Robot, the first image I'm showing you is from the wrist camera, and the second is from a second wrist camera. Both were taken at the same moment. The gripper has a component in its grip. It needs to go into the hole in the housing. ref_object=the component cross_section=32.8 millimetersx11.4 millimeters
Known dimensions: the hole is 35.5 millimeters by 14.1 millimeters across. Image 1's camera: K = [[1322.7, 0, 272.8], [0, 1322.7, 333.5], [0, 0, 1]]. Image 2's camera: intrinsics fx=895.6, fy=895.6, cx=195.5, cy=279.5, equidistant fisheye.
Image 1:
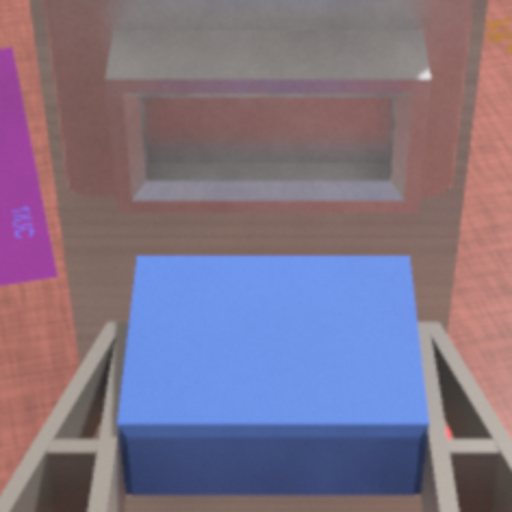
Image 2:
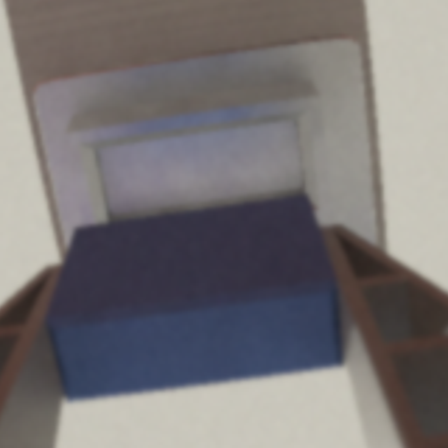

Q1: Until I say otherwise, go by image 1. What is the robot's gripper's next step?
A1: It's lined up and straight, so guide it straight in.
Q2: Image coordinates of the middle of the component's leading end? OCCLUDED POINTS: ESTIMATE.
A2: (273, 286)
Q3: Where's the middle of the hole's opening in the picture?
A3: (268, 148)
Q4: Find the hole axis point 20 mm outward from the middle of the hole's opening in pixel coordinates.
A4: (267, 238)
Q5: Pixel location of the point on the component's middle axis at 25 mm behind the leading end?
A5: (273, 434)
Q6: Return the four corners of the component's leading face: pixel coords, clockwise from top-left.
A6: (146, 256), (400, 256), (395, 314), (151, 314)
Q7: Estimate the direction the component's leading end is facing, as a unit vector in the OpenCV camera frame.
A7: [0.00, -0.68, 0.73]
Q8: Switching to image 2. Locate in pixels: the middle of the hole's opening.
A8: (201, 176)
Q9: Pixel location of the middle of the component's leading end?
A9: (196, 244)
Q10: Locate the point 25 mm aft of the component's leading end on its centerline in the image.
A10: (196, 328)
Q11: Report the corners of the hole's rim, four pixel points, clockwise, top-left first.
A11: (92, 153), (298, 123), (307, 200), (107, 228)
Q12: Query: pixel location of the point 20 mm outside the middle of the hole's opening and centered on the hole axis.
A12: (201, 218)
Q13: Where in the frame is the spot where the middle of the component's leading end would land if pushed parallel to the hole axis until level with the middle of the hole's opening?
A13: (196, 177)
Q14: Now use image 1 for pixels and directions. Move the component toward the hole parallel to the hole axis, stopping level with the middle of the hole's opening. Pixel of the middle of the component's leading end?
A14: (273, 148)
